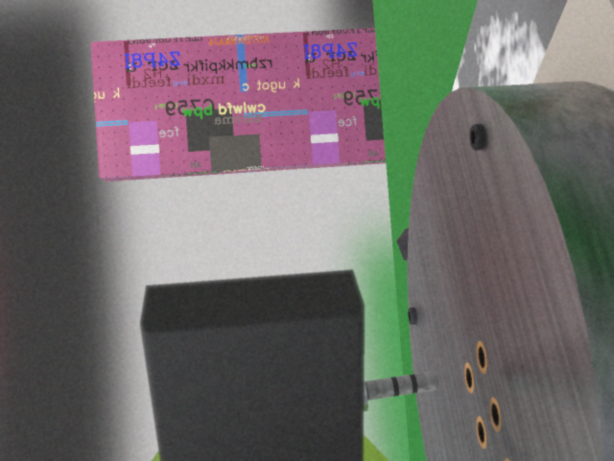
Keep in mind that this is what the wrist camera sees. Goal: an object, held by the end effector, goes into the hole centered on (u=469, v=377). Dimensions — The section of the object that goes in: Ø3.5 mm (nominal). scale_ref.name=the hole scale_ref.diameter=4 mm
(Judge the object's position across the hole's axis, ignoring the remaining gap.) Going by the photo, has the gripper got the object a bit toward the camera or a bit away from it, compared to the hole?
A bit toward the camera, 5 mm.
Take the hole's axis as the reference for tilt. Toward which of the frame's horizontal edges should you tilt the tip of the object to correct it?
Toward the bottom edge
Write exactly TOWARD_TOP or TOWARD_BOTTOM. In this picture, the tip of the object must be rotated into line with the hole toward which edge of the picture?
TOWARD_BOTTOM
